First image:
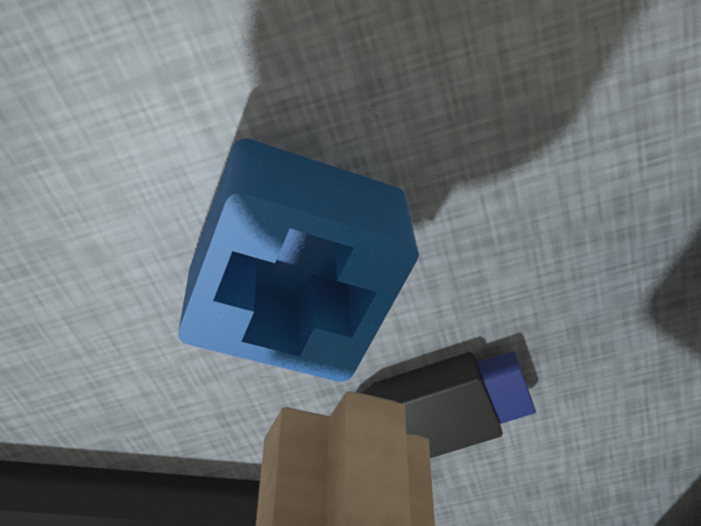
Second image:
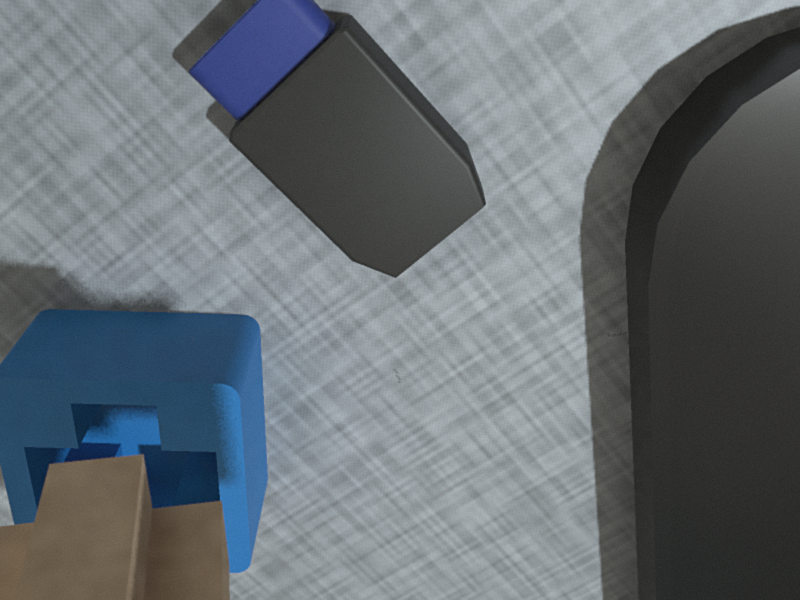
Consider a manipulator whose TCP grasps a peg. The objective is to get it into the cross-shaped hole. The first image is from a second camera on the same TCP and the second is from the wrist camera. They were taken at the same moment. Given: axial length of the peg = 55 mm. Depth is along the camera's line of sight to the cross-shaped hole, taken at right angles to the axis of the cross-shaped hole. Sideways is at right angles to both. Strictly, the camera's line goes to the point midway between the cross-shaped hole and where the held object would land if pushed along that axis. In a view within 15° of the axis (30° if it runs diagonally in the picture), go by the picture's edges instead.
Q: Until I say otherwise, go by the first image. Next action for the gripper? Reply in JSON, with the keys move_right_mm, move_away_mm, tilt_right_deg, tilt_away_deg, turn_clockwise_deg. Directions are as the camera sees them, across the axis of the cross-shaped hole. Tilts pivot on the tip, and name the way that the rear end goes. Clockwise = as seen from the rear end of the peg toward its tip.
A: {"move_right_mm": -7.5, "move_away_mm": -10.2, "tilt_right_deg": 4, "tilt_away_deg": -10, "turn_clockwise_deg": 1}
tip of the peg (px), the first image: (346, 433)
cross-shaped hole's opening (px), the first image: (295, 296)
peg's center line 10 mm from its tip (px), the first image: (345, 490)
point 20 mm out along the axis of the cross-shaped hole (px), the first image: (296, 377)
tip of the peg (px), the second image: (115, 539)
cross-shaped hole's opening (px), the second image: (124, 481)
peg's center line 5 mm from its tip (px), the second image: (110, 572)
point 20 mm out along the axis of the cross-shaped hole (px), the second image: (78, 590)
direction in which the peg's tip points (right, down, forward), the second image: [-0.18, -0.47, 0.87]
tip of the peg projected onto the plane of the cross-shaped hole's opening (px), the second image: (163, 419)
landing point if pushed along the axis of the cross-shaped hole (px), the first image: (339, 337)
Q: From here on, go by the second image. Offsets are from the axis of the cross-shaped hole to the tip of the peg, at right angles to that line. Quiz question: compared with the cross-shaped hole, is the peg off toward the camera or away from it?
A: Toward it
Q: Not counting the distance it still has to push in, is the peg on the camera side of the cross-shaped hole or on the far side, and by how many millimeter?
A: On the camera side, 13 mm.
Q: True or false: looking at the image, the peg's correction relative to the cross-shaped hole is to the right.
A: False
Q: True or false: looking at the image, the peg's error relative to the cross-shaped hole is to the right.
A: True
